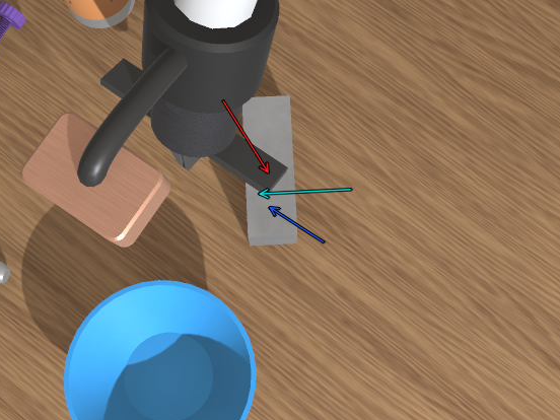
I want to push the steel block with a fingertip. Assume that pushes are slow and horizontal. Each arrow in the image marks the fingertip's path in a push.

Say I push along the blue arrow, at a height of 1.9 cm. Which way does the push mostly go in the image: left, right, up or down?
left

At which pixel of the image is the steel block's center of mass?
(269, 171)

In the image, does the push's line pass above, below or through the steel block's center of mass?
Below it

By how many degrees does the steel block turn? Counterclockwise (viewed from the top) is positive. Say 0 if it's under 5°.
-23
